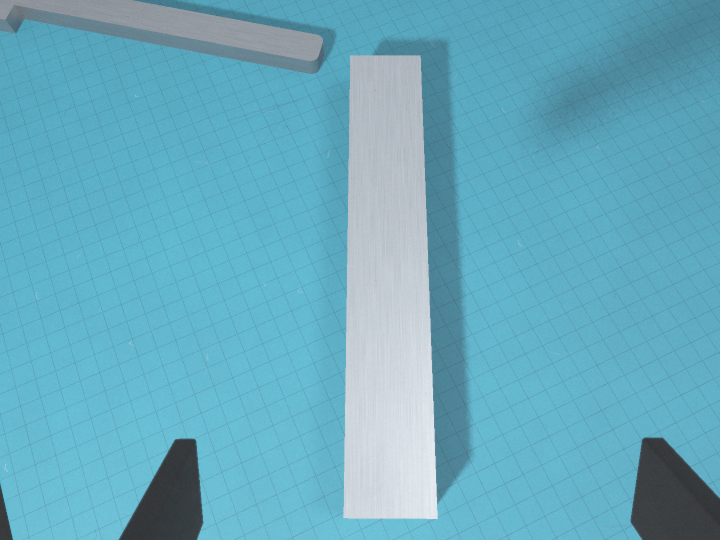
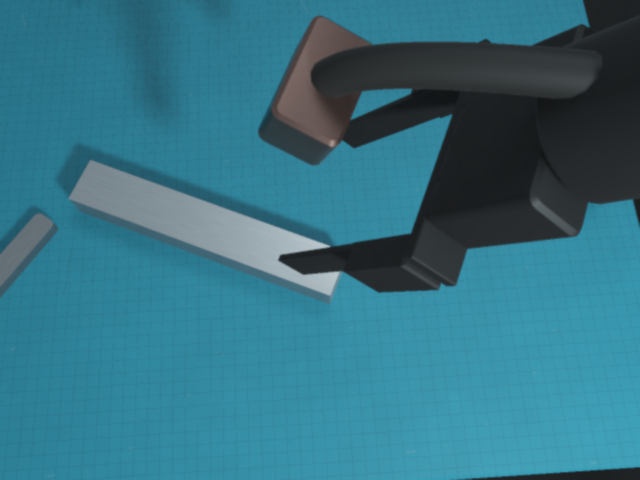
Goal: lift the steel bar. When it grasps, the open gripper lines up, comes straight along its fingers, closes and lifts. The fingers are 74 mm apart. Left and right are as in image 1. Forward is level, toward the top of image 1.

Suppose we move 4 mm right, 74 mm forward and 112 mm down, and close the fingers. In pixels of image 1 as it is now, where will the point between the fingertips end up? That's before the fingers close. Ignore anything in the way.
[393, 280]

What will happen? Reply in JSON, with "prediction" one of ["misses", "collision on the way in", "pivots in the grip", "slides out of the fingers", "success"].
{"prediction": "misses"}

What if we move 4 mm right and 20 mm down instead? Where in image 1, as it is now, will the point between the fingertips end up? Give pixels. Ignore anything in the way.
[428, 478]
